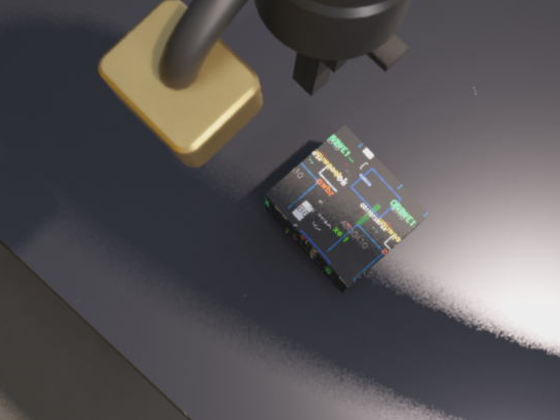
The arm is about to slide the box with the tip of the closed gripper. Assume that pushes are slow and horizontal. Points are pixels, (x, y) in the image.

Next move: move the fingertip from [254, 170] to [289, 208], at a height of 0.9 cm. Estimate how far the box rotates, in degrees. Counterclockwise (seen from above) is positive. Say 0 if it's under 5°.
11
